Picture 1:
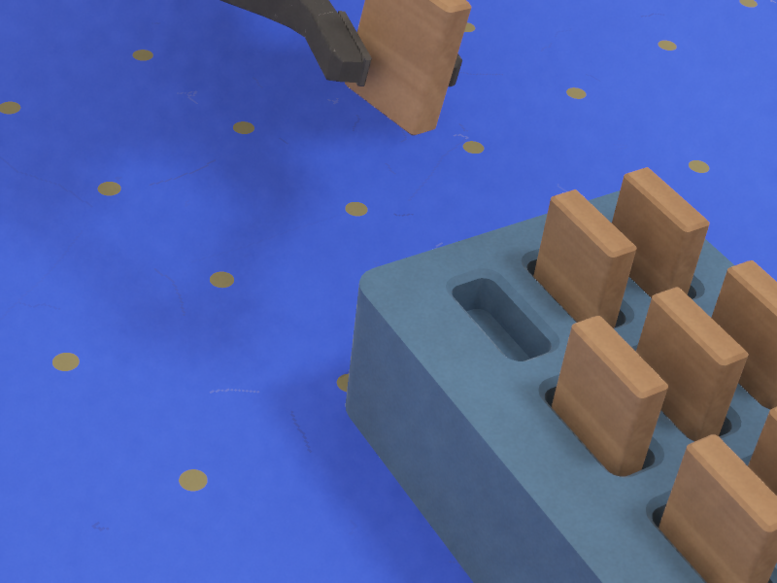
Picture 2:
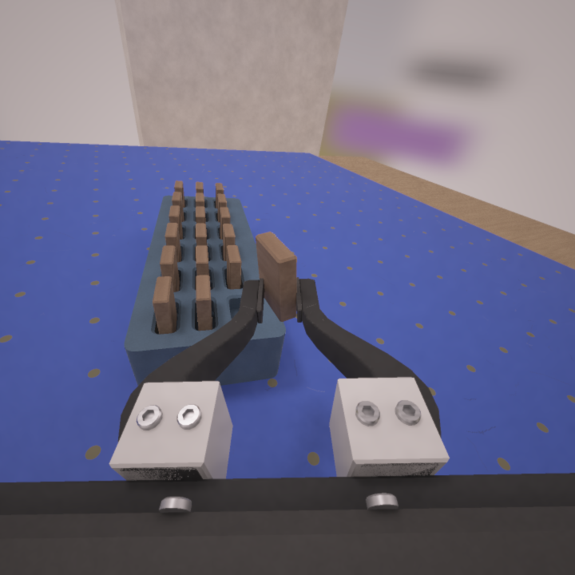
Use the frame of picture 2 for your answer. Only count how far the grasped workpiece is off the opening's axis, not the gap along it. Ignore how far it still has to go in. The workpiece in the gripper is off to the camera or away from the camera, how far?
To the camera, 30.0 mm.

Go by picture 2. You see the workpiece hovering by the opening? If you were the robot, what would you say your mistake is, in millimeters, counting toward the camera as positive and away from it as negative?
+30.0 mm

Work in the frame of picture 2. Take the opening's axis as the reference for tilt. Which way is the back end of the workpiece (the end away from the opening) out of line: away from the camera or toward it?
Toward it

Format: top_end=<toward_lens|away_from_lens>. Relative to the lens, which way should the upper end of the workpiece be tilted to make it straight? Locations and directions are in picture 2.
top_end=away_from_lens

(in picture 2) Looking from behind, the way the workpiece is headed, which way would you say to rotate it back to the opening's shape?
Clockwise.

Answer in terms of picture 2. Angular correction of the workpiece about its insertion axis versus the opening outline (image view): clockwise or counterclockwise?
clockwise

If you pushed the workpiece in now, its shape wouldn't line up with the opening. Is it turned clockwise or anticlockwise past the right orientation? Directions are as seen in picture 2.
It's turned anticlockwise past it.

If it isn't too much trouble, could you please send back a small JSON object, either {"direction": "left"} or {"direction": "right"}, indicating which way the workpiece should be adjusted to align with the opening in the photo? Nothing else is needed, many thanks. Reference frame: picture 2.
{"direction": "left"}

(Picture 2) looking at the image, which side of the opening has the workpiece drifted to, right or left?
right

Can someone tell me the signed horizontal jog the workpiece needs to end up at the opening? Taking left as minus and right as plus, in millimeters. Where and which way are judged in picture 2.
-17.6 mm

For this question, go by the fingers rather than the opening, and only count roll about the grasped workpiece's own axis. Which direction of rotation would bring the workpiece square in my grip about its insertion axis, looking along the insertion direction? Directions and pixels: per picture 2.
Clockwise

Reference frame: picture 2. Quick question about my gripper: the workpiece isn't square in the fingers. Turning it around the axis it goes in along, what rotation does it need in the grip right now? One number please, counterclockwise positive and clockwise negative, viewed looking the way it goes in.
-25°

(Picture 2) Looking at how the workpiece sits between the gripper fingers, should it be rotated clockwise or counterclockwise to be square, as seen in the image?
Clockwise

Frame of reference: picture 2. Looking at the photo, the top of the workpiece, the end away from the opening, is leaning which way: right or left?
left
